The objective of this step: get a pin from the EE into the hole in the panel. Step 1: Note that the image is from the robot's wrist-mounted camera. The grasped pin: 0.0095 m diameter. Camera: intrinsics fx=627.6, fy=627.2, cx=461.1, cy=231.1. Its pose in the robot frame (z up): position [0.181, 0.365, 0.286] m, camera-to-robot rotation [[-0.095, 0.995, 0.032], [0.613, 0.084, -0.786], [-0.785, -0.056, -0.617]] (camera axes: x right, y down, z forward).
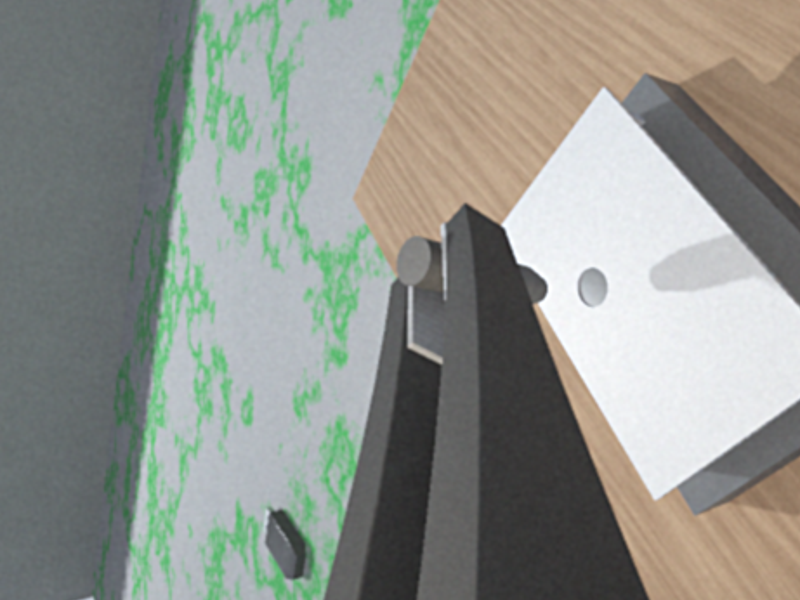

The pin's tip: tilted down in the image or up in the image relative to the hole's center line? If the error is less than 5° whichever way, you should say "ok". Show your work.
Tip at (537, 289)
30 mm back along its center line: (445, 268)
If it were straight, that would be at (431, 290)
The difference has a component of 21.7 px up in the image
At about 5.04 px/mm, that's 21.7 / 5.04 = 4.3 mm
Its tail end leans asin(4.3 / 30) = 8° that way, so its tip points down in the image
Answer: Down
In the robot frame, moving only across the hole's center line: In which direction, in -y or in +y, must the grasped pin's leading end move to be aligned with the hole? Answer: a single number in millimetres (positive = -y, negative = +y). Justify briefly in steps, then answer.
Move down in the image ≈ -0.6 mm, along [0.99, 0.16, 0.00]
Move away from the camera ≈ -0.9 mm, along [0.16, -0.99, 0.00]
y: -0.6 × 0.16 + -0.9 × -0.99 = 0.8 mm
Answer: -0.8
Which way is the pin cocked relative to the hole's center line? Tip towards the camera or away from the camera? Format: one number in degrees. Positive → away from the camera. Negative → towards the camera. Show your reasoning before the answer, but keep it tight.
Tip at (537, 289)
30 mm back along its center line: (445, 268)
If it were straight, that would be at (431, 290)
The difference has a component of 11.5 px towards the camera
At about 2.97 px/mm, that's 11.5 / 2.97 = 3.9 mm
Its tail end leans asin(3.9 / 30) = 7° that way, so its tip points away from the camera
Answer: +7
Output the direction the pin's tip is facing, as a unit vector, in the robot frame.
[0.16, -0.10, -0.98]
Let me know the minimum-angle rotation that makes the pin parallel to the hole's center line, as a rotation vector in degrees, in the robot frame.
[6, 9, 0]
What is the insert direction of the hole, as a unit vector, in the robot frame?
[0.00, 0.00, -1.00]
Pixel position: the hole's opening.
(592, 287)
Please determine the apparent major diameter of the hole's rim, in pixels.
40 px
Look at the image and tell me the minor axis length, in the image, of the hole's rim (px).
31 px
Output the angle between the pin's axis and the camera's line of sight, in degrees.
38°
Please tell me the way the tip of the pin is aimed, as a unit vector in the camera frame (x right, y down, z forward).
[0.69, 0.21, 0.69]
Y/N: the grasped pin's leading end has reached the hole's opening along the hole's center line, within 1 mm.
No
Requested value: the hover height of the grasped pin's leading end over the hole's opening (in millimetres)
18.1 mm
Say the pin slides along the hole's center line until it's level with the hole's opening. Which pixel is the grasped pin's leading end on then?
(589, 289)
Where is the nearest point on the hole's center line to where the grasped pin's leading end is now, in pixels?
(540, 287)
